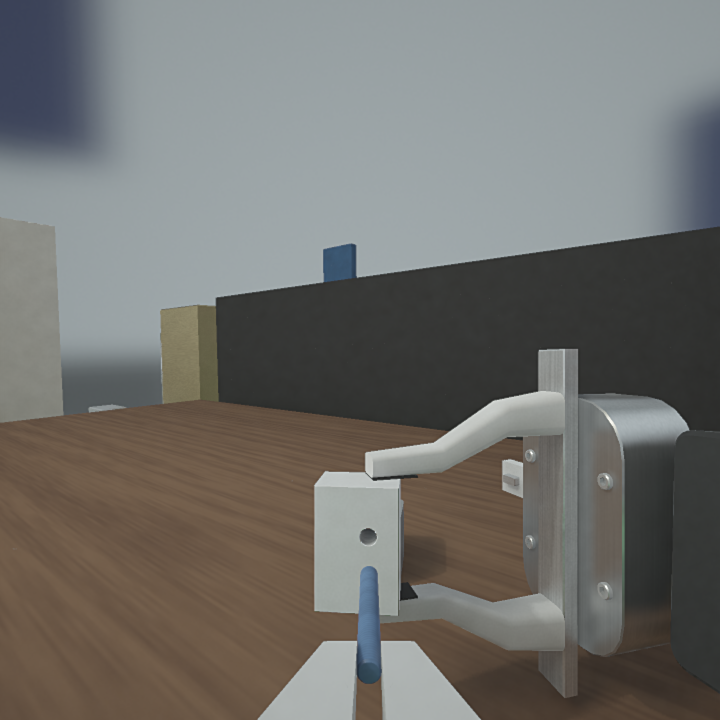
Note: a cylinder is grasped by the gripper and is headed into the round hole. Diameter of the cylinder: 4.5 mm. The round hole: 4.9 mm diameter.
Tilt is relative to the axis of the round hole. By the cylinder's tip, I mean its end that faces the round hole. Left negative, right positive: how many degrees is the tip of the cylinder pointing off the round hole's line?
-5°
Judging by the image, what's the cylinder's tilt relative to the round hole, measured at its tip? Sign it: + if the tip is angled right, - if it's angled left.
-5°
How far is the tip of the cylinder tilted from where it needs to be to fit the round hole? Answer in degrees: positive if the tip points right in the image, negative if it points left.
-5°
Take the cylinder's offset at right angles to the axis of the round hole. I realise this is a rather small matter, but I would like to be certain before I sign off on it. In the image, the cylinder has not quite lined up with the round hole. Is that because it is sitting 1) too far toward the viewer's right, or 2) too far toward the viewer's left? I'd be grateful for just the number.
1
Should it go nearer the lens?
Yes
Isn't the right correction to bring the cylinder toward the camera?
Yes
